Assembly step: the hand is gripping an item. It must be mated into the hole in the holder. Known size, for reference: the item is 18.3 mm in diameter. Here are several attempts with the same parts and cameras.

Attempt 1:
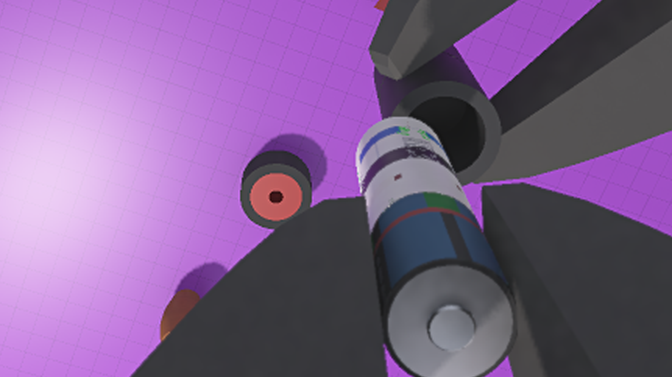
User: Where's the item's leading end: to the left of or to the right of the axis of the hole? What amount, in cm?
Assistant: 1.07 cm left
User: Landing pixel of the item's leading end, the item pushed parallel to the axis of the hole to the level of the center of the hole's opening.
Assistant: [394, 137]

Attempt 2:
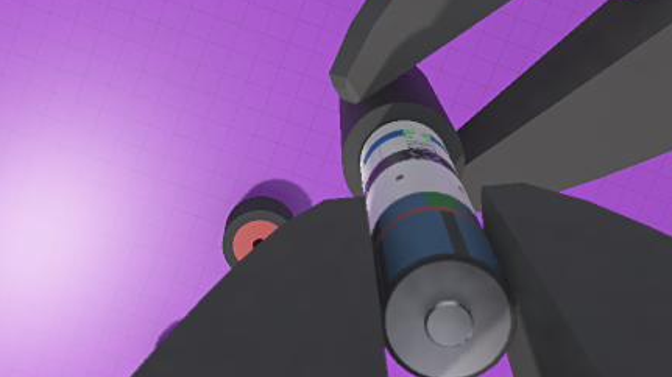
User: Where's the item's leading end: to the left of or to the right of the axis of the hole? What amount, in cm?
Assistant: 0.01 cm right
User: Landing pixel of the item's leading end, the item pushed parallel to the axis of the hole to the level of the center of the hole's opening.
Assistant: [403, 162]

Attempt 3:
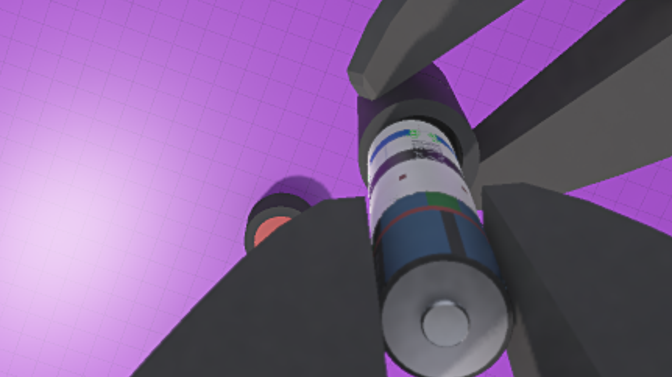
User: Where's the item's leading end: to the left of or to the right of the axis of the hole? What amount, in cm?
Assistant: 0.17 cm left
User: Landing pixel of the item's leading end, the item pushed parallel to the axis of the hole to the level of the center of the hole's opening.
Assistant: [410, 159]

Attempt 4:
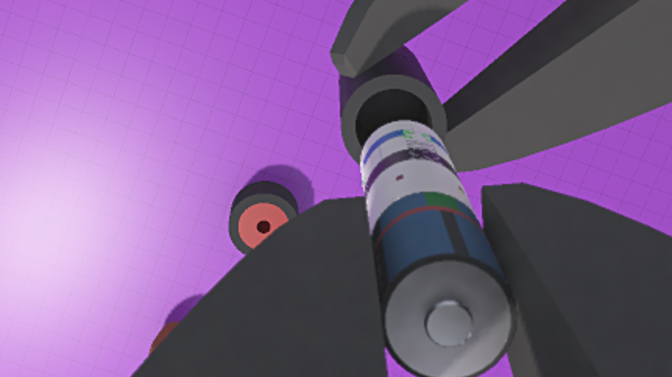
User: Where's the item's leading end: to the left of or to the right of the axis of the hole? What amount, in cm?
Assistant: 0.00 cm
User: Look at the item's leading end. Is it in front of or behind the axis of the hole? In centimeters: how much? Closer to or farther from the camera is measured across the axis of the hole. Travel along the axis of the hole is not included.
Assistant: 0.00 cm
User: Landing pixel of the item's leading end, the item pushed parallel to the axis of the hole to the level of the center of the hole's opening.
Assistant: [393, 126]
